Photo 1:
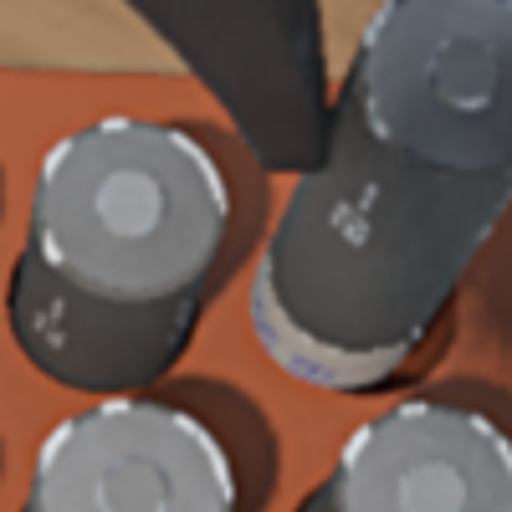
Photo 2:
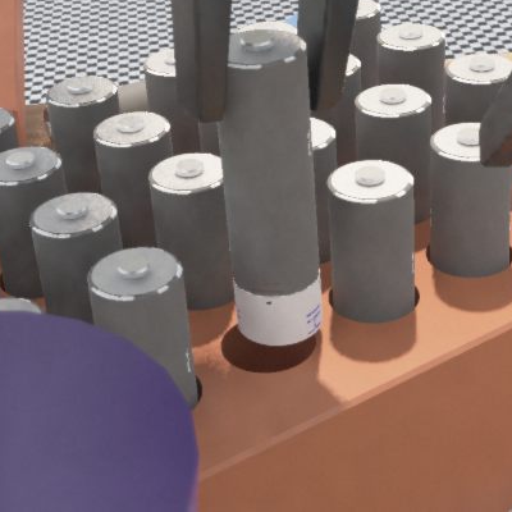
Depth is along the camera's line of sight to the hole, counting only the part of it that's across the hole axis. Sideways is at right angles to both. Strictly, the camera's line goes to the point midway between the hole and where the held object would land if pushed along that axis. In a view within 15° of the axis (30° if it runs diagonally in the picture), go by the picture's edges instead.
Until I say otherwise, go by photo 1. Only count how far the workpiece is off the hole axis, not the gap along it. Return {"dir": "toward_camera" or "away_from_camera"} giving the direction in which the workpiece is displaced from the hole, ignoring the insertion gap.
{"dir": "toward_camera"}

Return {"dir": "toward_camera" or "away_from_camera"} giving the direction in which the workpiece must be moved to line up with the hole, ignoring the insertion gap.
{"dir": "away_from_camera"}

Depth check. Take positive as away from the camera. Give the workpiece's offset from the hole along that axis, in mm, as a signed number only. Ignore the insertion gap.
-2

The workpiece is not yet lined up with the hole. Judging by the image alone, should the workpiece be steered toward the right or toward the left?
Toward the right
